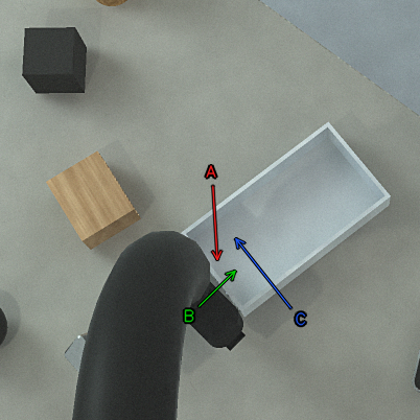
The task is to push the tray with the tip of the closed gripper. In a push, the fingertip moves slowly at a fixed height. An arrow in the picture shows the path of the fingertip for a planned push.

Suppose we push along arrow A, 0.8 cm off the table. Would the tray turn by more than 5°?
Yes
